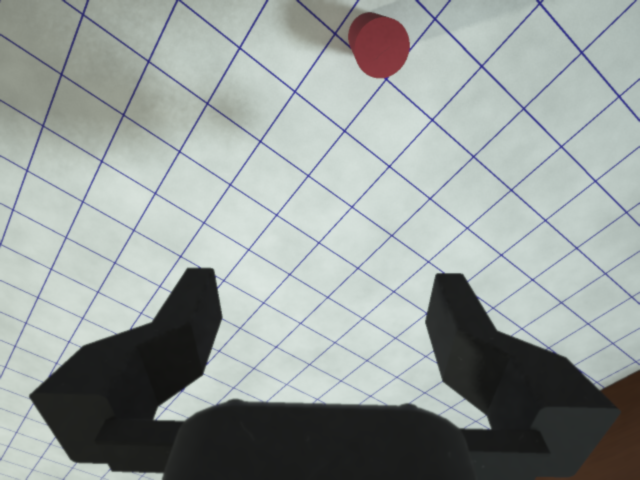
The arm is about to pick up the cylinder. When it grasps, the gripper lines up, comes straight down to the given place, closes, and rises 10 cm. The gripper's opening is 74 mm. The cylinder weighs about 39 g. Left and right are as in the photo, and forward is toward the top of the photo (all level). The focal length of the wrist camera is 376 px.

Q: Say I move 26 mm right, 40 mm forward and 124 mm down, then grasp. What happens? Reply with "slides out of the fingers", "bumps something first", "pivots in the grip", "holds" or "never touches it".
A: never touches it

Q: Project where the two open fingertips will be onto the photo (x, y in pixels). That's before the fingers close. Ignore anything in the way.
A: [307, 98] and [437, 100]

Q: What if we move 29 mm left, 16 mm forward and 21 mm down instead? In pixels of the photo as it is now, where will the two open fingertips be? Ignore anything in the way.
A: [149, 223] and [346, 228]

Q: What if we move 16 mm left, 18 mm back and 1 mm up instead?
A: [183, 333] and [380, 338]
